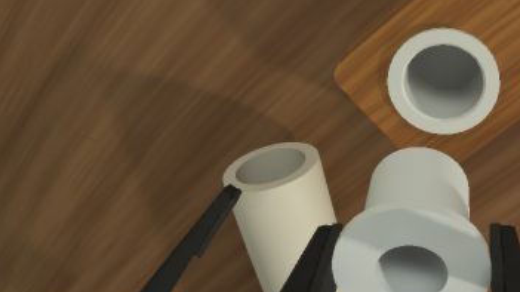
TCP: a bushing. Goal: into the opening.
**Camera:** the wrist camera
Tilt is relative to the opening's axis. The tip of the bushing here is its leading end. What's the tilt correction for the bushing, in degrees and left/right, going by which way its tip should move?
2° right

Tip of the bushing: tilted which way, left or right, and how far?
2° to the left

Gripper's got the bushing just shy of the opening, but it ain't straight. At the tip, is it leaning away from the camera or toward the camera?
Toward

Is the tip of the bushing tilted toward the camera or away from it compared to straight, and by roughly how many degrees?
Toward the camera, 2°

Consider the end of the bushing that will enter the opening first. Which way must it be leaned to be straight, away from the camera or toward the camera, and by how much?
Away from the camera, 2°

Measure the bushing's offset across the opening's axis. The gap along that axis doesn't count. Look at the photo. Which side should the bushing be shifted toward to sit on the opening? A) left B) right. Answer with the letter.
B

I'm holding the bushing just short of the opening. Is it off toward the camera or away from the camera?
It's off toward the camera.

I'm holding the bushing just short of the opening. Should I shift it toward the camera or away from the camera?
I should shift it away from the camera.
